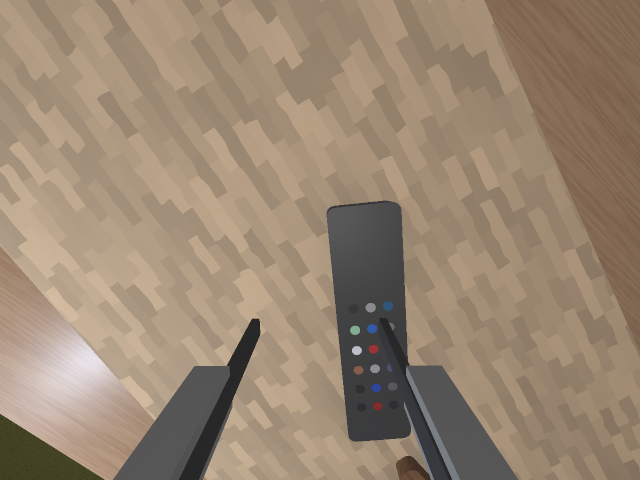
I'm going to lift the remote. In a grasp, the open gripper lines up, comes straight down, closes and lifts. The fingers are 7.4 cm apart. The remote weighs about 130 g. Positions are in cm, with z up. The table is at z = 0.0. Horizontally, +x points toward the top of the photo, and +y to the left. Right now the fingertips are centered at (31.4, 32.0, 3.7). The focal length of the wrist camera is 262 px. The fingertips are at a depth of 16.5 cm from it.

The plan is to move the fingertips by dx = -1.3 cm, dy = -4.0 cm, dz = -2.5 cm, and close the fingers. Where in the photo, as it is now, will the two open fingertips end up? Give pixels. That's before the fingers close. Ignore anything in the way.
(323, 324) and (425, 324)

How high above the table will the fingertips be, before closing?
1.2 cm

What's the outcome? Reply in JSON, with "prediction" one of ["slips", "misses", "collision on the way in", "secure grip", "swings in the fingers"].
{"prediction": "secure grip"}
